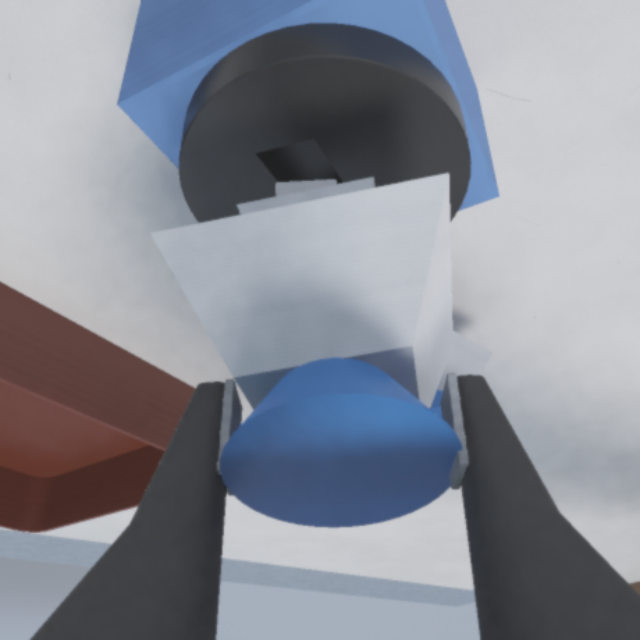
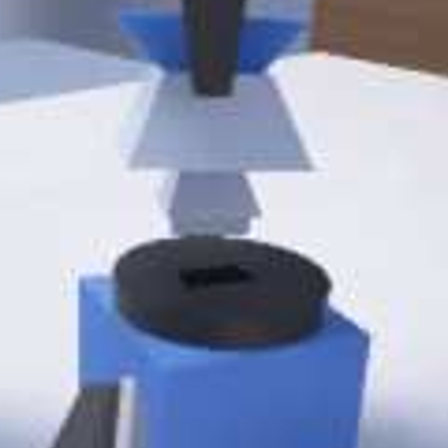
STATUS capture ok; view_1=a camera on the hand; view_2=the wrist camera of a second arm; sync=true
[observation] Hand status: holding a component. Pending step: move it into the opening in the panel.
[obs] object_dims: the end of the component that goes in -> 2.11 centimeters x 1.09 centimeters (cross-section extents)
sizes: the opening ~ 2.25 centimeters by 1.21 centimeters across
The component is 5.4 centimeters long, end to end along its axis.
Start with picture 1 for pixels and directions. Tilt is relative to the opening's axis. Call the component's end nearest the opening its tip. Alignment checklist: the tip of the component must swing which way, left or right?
right

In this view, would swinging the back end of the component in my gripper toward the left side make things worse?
No

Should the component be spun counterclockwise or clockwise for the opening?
Counterclockwise

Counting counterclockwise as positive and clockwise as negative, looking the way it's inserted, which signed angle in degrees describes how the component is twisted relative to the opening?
-17°

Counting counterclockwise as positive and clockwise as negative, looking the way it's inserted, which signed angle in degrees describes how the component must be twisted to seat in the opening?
17°

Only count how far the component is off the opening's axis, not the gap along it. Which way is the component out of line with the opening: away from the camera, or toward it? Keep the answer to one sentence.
It is out of line toward the camera.

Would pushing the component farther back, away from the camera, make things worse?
No

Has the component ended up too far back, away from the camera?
No

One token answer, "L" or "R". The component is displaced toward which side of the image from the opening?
R

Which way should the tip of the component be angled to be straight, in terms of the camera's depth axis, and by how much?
Toward the camera, 2°
